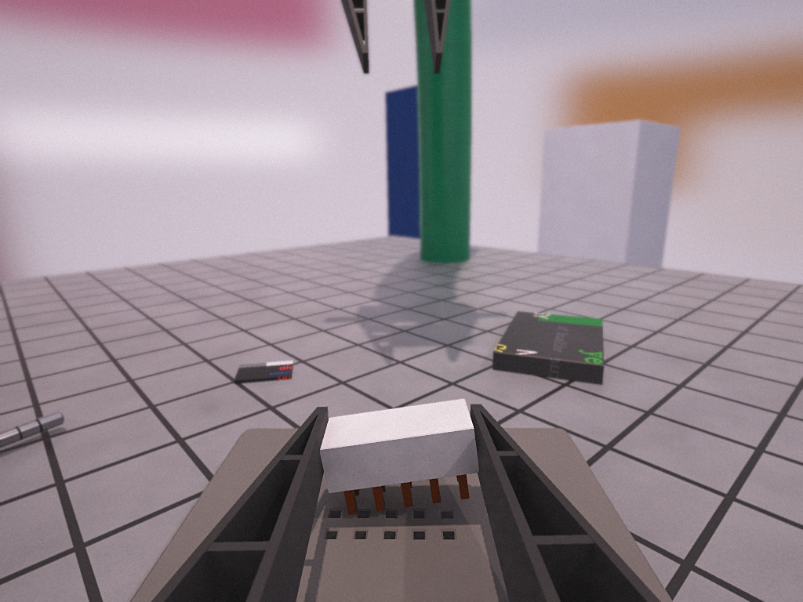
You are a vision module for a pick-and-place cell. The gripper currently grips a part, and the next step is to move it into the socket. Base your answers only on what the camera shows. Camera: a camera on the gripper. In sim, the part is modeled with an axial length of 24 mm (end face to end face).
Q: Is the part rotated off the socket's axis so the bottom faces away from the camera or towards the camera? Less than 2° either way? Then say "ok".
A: ok
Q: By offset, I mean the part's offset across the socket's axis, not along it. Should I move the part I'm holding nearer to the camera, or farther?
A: I should move it nearer.
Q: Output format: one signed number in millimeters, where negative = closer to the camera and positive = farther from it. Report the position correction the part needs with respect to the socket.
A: -6.9
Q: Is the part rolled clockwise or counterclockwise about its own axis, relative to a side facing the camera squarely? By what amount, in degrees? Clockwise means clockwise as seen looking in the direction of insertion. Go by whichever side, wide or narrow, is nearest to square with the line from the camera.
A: 5° clockwise
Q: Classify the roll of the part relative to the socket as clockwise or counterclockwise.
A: Counterclockwise
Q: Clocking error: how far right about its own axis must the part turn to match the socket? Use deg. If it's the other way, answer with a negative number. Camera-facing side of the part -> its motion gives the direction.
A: -2
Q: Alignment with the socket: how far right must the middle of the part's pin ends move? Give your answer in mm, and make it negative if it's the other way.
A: -5.3
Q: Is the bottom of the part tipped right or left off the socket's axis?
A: Right
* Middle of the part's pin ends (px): (408, 494)
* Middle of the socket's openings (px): (390, 523)
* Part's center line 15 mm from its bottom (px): (400, 449)
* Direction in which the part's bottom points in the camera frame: [0.15, 0.96, 0.25]
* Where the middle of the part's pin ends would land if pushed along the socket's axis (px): (408, 506)
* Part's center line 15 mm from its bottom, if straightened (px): (407, 449)
